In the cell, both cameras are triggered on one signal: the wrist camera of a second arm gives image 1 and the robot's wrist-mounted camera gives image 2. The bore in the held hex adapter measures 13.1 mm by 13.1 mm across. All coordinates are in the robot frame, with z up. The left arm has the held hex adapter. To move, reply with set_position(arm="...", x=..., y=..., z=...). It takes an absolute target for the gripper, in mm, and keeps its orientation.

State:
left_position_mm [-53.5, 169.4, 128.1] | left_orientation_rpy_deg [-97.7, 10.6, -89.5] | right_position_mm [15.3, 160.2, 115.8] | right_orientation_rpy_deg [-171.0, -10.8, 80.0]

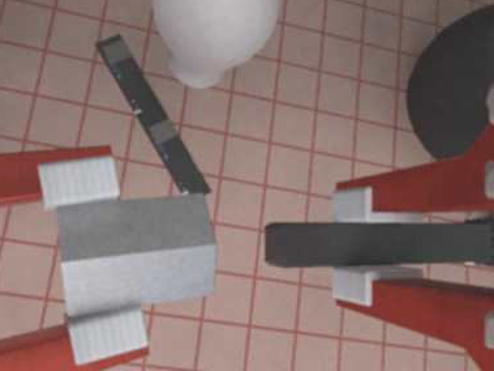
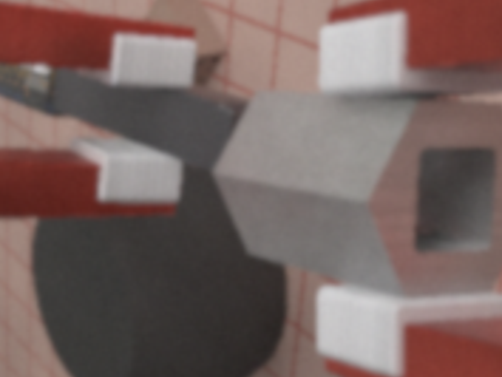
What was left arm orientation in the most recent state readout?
[-97.7, 10.6, -89.5]
